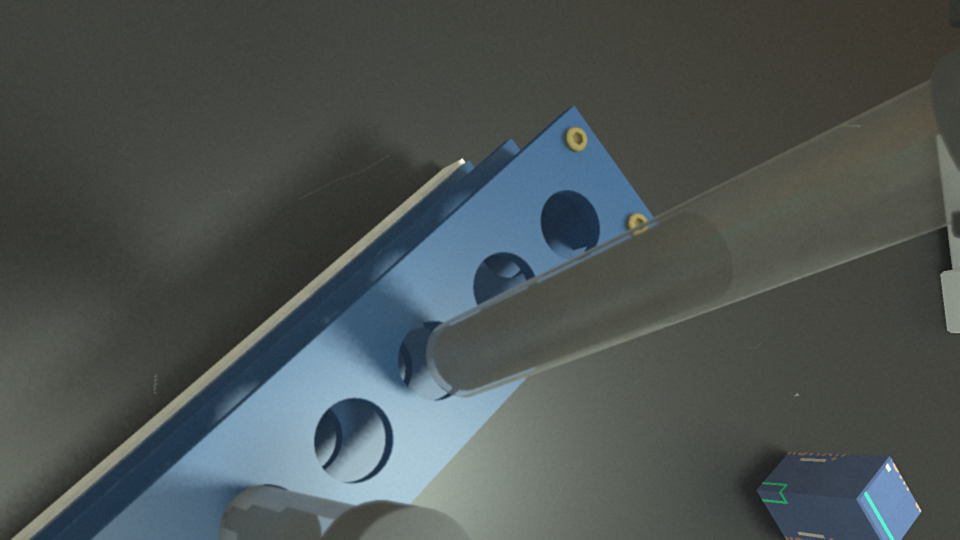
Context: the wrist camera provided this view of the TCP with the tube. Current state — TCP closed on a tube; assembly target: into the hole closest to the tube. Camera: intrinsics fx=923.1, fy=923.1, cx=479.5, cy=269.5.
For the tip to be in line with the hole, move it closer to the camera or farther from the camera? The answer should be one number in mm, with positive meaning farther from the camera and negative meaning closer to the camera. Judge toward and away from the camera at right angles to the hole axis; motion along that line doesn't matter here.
0
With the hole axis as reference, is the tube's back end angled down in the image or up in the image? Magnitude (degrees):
9.1° up
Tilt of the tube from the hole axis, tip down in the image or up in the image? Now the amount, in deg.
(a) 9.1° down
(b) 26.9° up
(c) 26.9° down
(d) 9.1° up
a
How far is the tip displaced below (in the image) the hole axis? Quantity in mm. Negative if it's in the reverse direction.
0
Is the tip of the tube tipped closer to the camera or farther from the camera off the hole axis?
closer
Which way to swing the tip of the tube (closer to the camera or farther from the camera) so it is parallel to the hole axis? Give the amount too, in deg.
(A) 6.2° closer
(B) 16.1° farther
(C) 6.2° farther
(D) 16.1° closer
C
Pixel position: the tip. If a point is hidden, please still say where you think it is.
(457, 359)
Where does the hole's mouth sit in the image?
(434, 360)
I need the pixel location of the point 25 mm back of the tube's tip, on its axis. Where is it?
(540, 324)
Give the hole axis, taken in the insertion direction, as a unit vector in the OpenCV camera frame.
[-0.48, 0.14, 0.87]
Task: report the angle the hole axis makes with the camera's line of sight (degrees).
26.1
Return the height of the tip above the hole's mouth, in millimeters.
9
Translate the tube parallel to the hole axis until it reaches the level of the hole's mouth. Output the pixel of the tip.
(435, 362)
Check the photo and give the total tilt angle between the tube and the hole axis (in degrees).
11.0
